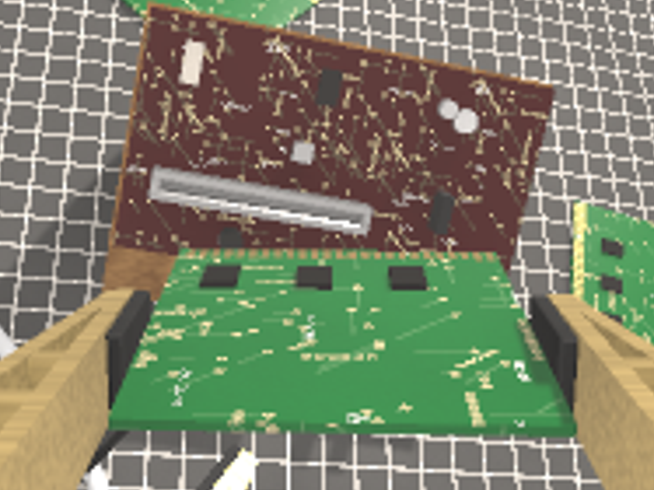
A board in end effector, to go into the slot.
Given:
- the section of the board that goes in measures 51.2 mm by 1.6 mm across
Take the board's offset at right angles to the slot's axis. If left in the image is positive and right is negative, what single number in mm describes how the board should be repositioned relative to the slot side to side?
+2 mm
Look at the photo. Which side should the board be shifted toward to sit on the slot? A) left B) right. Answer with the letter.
A
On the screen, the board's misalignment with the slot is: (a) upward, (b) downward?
(a) upward
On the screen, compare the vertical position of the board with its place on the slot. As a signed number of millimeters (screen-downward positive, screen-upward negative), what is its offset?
-9 mm
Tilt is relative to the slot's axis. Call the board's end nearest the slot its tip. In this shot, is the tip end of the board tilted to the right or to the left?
It's tilted to the right.
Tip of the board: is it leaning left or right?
Right.
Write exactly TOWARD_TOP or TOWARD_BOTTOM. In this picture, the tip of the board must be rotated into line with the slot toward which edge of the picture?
TOWARD_BOTTOM
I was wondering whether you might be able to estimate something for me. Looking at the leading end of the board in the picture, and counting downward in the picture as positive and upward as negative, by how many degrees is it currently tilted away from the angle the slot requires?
-5.4°
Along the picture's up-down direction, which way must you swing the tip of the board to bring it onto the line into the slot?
Downward
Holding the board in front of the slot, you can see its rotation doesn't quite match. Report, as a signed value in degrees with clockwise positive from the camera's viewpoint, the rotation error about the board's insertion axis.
-11.8 degrees
